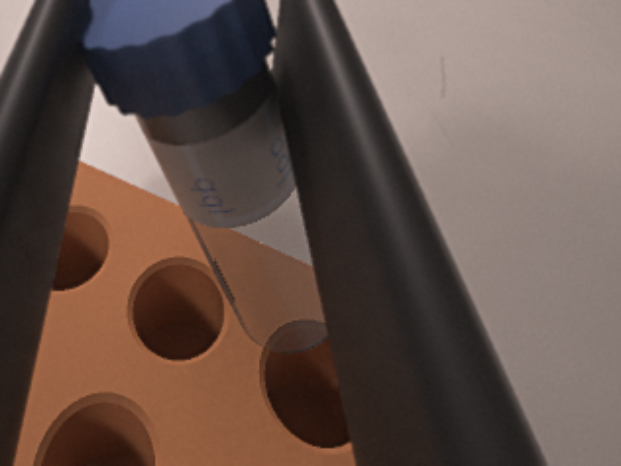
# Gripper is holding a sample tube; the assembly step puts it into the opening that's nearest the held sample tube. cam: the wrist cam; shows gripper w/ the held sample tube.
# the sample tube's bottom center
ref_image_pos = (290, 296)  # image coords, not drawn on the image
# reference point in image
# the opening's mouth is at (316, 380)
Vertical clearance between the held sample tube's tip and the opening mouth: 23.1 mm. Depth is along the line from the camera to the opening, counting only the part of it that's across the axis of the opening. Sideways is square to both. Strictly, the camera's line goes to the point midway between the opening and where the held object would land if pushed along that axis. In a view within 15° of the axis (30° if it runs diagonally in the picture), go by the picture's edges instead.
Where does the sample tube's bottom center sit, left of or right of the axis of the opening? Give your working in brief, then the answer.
Bottom at (290, 296), opening at (316, 380)
Gap along the axis ≈ 23.1 mm
Pushed straight in, it lands at (274, 368)
Its miss has a component of 44.9 px left
Scale that way ≈ 6.31 px/mm
Offset = 44.9 / 6.31 = 7.1 mm
=> left
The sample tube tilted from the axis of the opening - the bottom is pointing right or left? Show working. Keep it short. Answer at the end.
Bottom at (290, 296)
50 mm back along its center line: (175, 27)
If it were straight, that would be at (347, 29)
The difference has a component of 164.9 px left
At about 9.13 px/mm, that's 164.9 / 9.13 = 18.1 mm
Its tail end leans asin(18.1 / 50) = 21° that way, so its bottom points right
=> right
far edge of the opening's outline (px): (328, 330)
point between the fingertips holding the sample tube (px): (184, 21)
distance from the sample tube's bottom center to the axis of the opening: 7.3 mm
